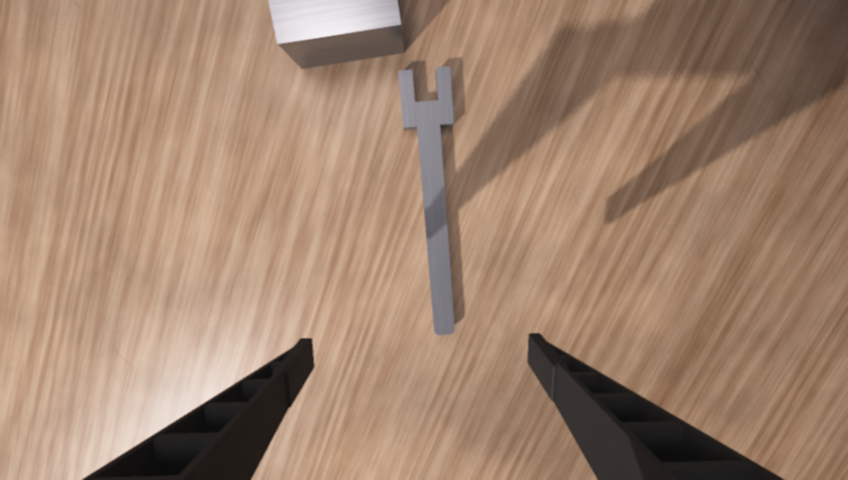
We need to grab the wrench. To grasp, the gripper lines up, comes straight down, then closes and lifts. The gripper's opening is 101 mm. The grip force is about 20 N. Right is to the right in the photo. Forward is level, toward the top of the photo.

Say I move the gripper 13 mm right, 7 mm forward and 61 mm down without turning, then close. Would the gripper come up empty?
No.
